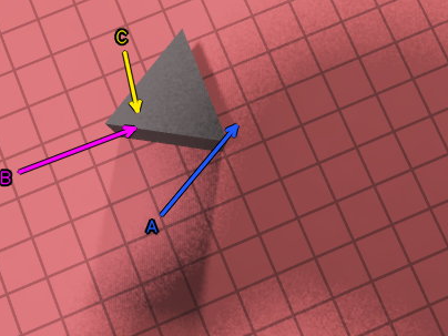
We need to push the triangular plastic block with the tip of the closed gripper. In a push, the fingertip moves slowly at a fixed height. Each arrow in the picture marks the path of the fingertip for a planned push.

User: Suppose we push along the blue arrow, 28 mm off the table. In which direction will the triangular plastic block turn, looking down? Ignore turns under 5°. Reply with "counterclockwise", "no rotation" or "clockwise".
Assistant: counterclockwise
